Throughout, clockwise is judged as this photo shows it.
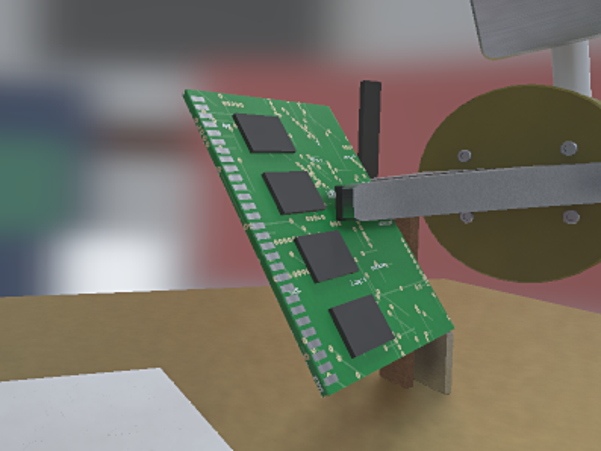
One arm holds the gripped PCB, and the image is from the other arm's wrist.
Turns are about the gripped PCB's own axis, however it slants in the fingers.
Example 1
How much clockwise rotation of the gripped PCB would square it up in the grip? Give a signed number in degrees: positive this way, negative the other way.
+29
